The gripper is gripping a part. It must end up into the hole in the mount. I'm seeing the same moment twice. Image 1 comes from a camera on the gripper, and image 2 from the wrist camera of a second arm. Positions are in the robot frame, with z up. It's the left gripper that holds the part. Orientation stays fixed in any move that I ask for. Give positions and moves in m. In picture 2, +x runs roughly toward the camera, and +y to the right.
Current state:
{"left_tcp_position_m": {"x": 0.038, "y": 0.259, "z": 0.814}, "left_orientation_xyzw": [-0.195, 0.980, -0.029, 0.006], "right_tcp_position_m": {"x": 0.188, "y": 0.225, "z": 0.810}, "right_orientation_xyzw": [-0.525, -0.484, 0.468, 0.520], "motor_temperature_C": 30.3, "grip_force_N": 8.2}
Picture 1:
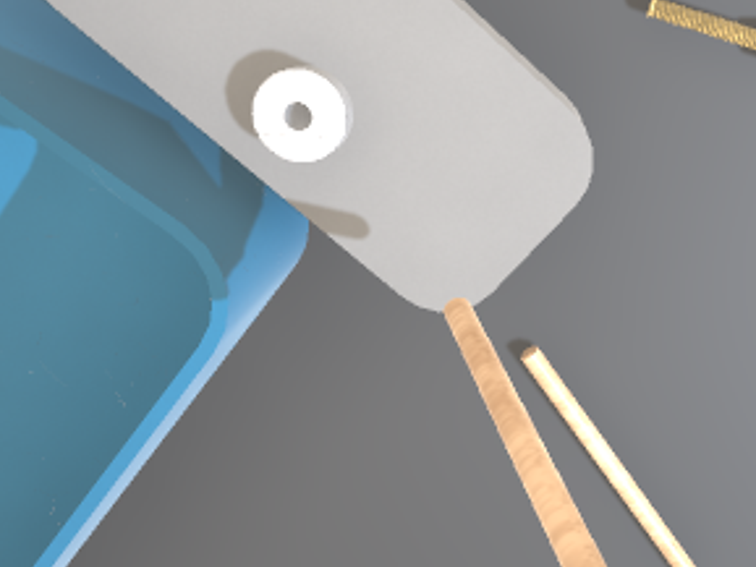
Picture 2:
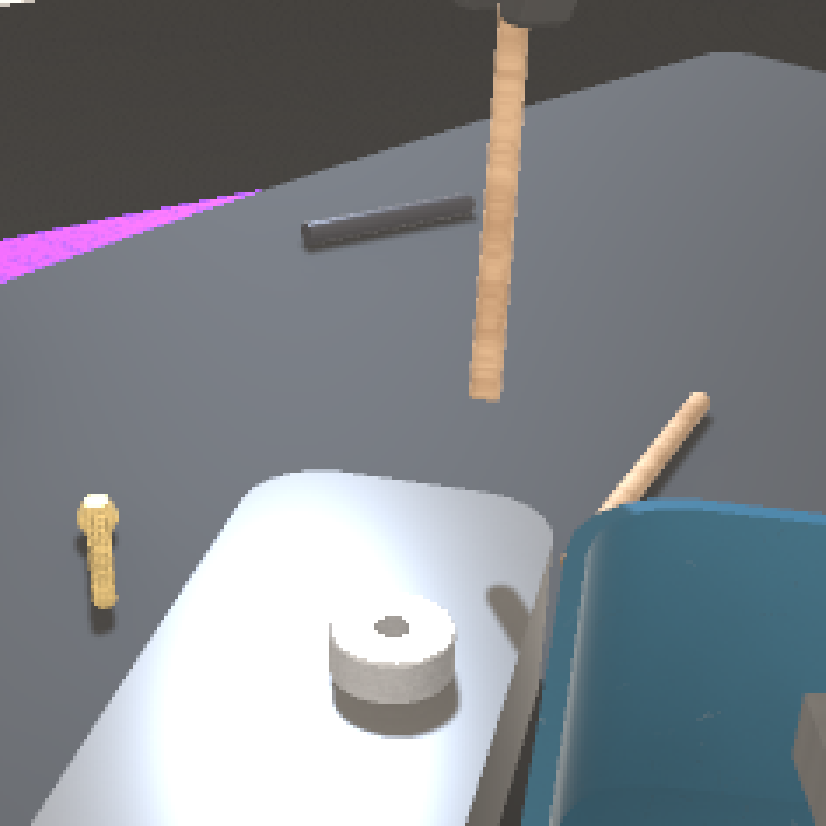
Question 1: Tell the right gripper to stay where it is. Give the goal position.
{"x": 0.188, "y": 0.225, "z": 0.810}
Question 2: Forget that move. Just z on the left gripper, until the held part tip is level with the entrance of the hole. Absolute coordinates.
{"x": 0.038, "y": 0.259, "z": 0.802}
